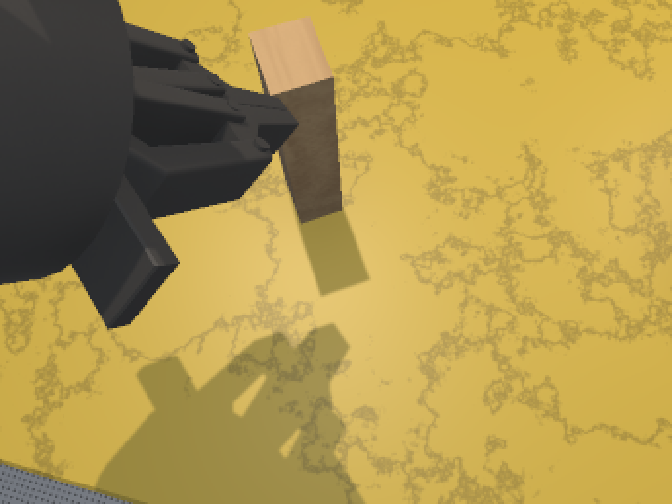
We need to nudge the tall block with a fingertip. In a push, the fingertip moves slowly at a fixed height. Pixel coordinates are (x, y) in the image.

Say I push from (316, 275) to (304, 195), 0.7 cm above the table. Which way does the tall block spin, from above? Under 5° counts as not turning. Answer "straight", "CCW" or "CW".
CW
